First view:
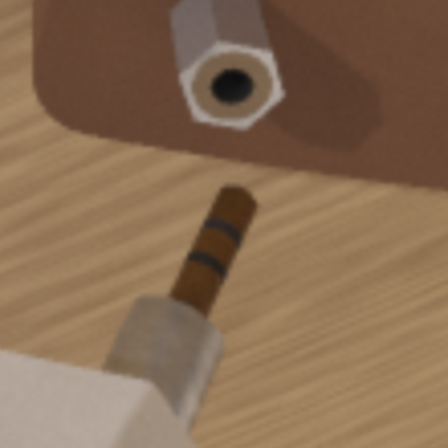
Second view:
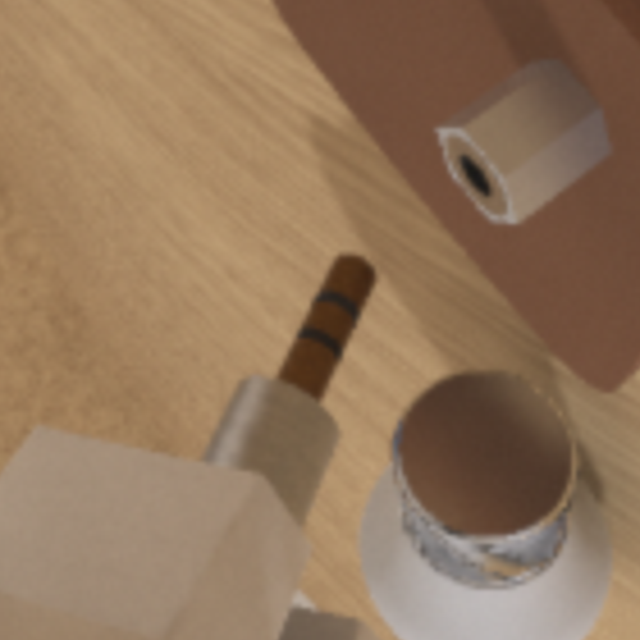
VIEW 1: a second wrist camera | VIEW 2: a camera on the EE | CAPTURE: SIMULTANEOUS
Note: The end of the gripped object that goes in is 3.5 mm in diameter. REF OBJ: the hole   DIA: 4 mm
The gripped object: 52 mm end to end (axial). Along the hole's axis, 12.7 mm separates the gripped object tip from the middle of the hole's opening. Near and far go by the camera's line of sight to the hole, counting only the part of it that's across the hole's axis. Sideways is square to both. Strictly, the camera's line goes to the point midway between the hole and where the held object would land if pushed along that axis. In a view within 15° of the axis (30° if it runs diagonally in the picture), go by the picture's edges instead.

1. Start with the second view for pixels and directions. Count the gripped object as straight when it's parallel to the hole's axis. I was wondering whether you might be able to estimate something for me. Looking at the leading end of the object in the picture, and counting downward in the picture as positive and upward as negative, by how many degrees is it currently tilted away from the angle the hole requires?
-21°
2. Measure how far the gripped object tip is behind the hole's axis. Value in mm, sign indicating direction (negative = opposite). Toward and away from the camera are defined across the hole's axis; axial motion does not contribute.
-2.1
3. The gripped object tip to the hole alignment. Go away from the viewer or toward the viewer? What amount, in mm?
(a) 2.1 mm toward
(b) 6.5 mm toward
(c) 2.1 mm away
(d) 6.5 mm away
c
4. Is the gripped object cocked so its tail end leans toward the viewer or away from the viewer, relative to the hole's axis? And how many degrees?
toward, 25°
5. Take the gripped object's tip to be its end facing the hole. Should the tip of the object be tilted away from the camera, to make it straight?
No
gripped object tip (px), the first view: (240, 195)
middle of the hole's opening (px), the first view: (232, 86)
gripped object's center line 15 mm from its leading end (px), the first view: (173, 339)
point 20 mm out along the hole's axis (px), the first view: (270, 240)
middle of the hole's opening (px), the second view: (476, 175)
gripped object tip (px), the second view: (358, 265)
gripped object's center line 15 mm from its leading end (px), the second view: (282, 425)
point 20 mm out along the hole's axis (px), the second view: (276, 323)
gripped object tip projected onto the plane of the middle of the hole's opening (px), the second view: (484, 172)
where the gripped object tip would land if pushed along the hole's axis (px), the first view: (219, 102)
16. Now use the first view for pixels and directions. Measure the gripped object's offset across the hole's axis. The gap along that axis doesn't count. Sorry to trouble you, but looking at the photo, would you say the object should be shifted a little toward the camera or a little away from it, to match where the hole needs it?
toward
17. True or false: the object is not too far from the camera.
False
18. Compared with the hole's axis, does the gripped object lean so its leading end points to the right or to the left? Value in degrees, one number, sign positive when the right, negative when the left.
32
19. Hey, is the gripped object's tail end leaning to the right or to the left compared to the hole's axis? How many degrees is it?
left, 32°
